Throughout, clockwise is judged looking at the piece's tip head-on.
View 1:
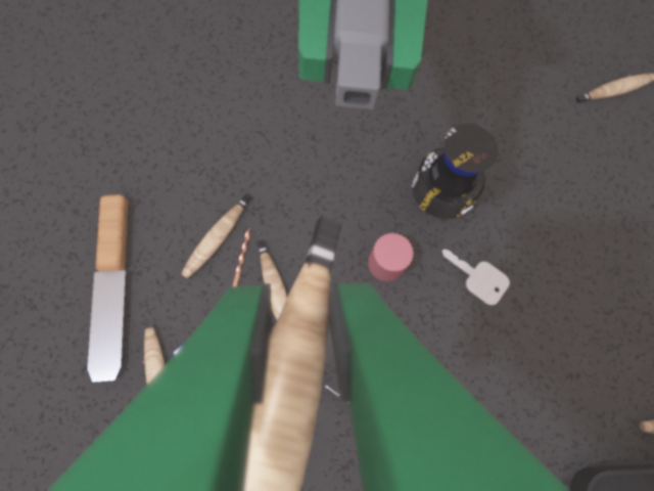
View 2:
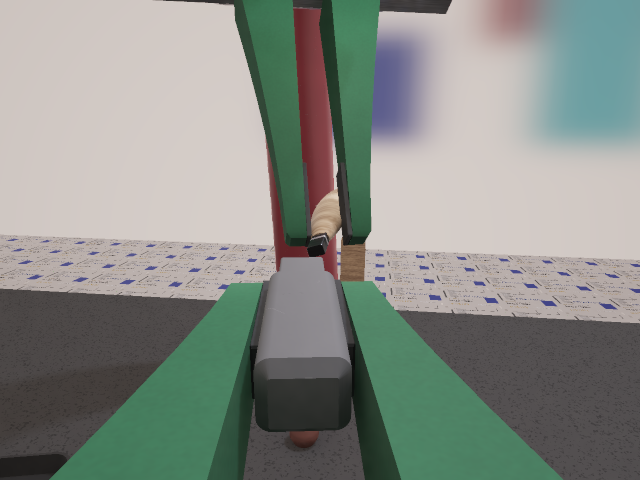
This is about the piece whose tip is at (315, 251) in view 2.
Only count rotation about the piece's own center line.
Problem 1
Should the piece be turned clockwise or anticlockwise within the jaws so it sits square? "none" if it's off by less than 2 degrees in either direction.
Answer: Clockwise

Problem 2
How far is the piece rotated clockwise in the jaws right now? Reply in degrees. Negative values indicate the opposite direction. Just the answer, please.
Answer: -19

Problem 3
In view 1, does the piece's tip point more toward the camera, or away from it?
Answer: Away
